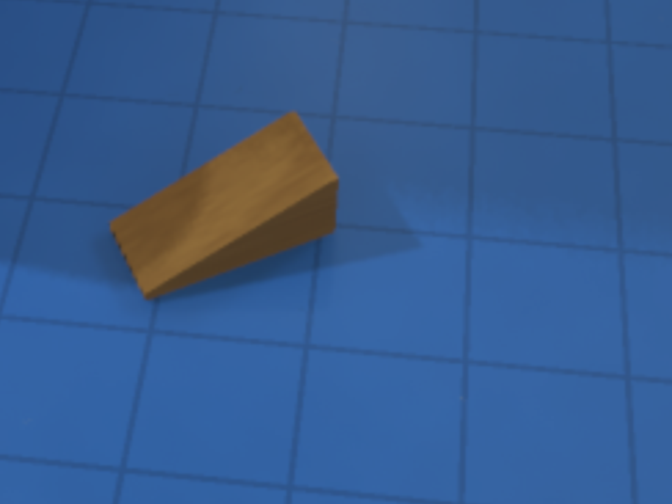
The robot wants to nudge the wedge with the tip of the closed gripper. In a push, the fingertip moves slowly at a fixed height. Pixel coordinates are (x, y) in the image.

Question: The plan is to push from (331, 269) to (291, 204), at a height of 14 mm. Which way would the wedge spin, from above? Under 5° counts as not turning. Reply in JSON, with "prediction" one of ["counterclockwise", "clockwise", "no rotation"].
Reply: {"prediction": "counterclockwise"}
